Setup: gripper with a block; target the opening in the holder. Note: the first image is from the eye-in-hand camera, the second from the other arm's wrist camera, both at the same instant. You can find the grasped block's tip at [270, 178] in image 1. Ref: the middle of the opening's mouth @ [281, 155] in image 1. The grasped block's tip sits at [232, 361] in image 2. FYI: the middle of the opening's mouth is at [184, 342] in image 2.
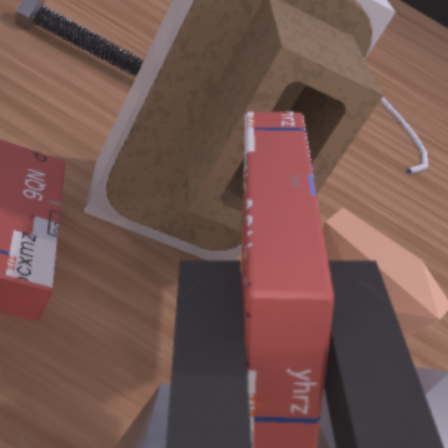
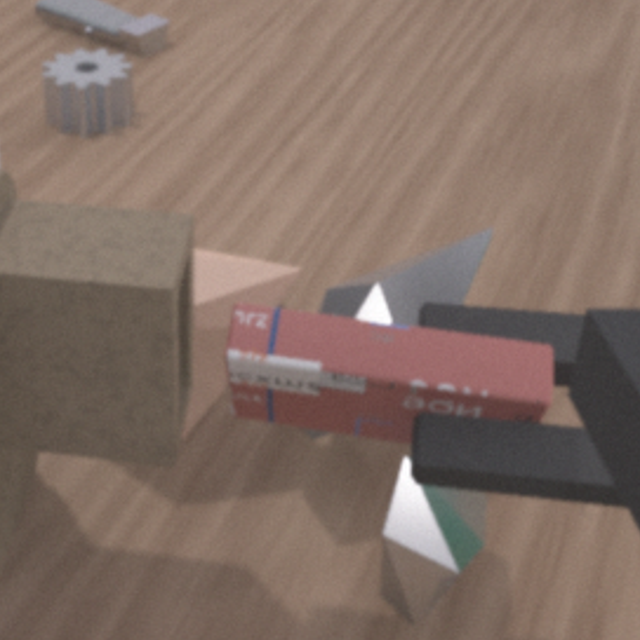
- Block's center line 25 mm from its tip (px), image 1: [275, 244]
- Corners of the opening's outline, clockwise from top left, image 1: [291, 77], [350, 105], [272, 224], [217, 202]
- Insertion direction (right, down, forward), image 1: [-0.02, -0.53, 0.85]
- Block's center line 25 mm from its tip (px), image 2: [354, 379]
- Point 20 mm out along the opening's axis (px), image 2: [279, 351]
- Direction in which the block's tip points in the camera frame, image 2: [-0.97, -0.12, 0.19]
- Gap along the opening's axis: 10.6 mm
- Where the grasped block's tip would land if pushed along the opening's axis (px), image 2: [182, 356]
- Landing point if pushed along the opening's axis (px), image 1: [267, 155]

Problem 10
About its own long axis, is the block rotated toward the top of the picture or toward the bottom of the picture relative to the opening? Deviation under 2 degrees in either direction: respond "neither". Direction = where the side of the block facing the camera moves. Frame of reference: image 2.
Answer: Down

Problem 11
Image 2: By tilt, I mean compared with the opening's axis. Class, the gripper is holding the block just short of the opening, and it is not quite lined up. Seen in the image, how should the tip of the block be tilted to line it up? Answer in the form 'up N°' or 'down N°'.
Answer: down 2°

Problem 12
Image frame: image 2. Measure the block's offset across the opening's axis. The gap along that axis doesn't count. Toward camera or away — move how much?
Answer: 1.3 mm away from the camera.

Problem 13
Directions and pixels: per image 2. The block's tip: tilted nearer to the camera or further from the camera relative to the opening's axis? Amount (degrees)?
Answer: Further, 2 degrees

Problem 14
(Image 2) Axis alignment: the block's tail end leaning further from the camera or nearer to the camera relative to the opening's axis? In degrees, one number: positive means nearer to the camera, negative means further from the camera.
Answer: 2

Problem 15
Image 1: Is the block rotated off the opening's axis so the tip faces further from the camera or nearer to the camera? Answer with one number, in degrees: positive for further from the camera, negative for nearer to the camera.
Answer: 1

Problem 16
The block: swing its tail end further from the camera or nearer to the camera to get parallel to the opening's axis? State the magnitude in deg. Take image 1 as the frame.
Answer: Further, 1 degree
